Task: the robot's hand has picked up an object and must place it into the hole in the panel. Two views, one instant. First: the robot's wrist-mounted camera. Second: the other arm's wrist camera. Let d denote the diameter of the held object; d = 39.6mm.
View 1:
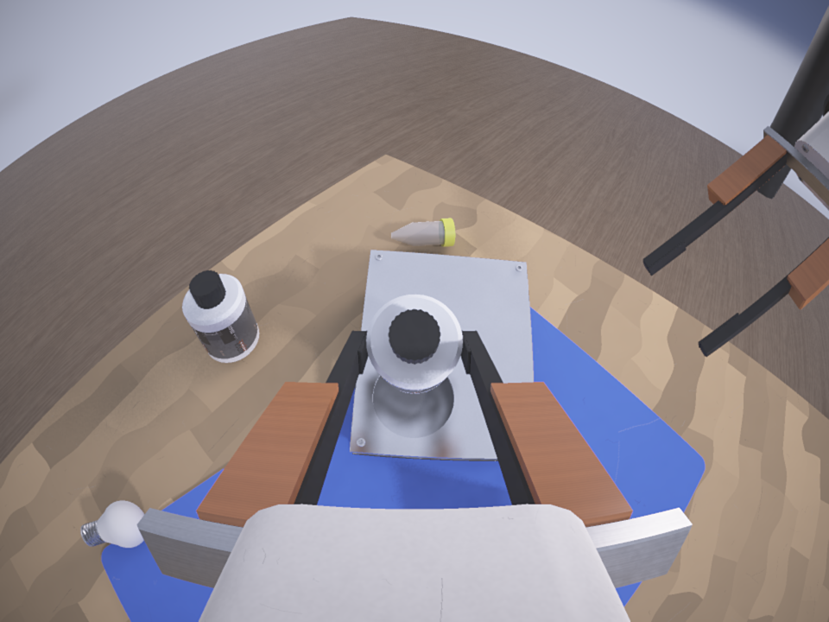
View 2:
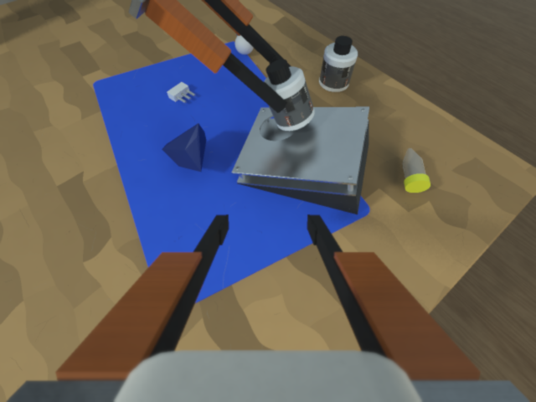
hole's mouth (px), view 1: (413, 397)
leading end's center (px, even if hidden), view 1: (414, 355)
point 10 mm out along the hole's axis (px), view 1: (414, 393)
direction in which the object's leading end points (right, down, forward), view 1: [0.00, 0.25, 0.97]
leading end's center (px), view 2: (295, 118)
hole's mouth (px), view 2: (278, 126)
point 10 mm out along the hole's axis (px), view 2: (276, 119)
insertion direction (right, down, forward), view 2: [0.24, 0.55, 0.80]
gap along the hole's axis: 9.5 mm
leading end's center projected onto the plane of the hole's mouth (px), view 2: (297, 126)
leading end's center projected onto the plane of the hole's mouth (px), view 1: (413, 360)
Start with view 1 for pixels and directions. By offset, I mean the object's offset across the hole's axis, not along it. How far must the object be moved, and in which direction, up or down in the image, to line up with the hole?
20.2 mm down
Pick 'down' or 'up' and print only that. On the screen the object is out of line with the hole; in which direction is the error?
up
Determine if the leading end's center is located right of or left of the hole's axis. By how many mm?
0.0 mm
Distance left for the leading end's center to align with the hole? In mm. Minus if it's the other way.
0.0
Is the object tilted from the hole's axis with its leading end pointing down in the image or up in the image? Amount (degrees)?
up, 9°
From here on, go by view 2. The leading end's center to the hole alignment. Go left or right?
left
